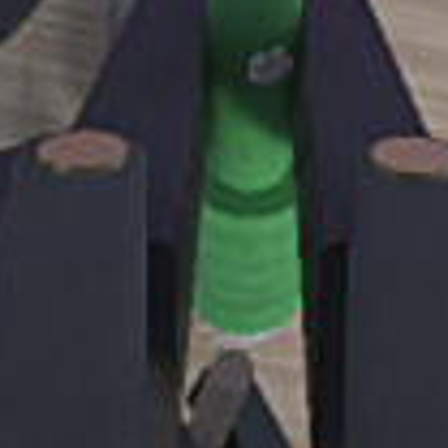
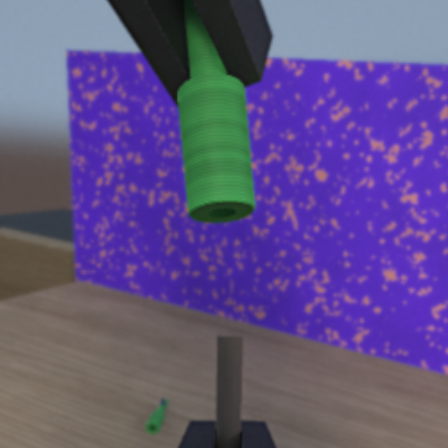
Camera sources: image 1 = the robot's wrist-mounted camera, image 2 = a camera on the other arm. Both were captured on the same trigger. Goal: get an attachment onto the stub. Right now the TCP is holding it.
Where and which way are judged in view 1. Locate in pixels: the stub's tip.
(232, 368)

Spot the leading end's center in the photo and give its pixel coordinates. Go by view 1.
(246, 279)

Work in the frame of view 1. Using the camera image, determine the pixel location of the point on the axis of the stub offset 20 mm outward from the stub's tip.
(263, 294)

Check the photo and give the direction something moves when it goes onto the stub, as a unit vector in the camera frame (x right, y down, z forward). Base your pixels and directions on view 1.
[-0.19, 0.61, 0.77]

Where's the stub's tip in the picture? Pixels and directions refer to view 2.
(230, 336)

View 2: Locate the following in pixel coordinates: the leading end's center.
(222, 213)

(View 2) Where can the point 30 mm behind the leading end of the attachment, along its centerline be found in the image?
(207, 51)

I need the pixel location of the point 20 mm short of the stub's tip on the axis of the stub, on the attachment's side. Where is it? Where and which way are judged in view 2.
(232, 228)

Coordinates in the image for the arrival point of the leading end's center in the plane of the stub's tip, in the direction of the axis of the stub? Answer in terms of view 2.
(219, 336)

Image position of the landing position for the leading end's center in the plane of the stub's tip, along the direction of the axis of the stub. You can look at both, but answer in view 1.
(212, 366)

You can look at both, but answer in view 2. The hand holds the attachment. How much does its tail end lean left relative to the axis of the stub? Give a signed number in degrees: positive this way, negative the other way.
6.3

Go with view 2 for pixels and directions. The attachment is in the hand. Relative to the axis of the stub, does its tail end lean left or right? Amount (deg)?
Left, 6.3 degrees

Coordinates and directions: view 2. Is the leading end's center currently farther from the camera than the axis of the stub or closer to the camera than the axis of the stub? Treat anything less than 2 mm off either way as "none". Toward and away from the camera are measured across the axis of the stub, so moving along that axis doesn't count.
none

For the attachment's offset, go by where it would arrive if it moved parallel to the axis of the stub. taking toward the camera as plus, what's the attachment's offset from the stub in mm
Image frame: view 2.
-1 mm

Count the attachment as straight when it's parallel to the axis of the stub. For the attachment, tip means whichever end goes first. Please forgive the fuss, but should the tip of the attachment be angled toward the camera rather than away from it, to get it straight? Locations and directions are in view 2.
No

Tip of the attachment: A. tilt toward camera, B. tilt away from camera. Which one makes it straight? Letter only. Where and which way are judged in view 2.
B

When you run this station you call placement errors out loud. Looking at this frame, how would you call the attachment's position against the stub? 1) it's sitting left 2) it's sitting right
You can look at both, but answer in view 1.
1

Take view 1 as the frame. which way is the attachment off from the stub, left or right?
left
